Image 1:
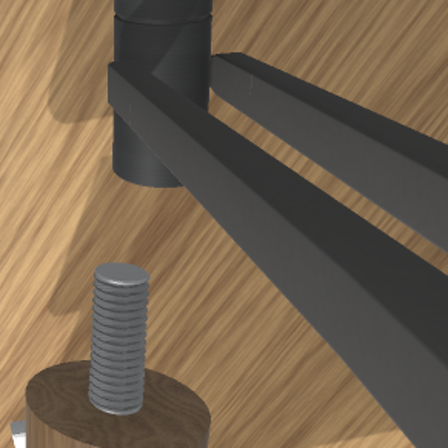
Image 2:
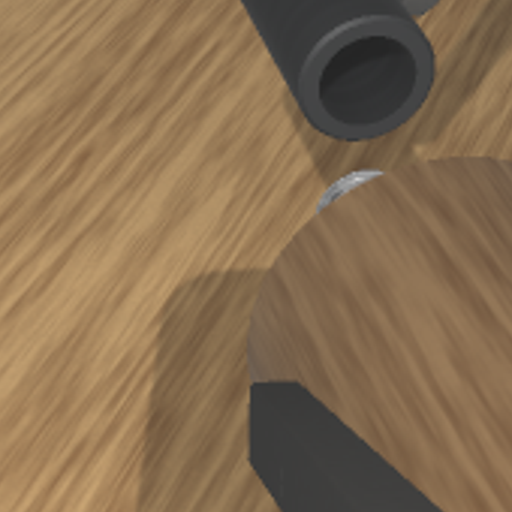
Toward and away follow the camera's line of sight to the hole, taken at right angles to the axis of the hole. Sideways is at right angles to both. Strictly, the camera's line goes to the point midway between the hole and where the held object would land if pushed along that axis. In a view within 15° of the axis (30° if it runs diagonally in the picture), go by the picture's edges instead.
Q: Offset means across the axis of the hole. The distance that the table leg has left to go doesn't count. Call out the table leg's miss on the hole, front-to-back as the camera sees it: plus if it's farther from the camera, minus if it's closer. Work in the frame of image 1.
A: +3.3 mm
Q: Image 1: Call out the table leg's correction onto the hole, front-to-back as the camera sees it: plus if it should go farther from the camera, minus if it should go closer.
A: -3.3 mm
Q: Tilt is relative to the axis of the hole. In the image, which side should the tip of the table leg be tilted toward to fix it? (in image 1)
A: Left
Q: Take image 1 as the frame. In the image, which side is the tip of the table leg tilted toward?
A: Right
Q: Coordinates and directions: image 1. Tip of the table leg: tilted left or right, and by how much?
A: Right by 2°
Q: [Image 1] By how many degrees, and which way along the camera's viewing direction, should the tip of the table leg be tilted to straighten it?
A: 5° toward the camera
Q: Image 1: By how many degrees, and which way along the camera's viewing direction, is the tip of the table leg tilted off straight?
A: 5° away from the camera
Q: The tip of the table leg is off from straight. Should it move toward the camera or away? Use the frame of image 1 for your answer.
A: toward
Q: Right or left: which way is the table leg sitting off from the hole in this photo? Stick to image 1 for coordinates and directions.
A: left
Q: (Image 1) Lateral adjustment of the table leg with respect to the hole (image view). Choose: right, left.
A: Right
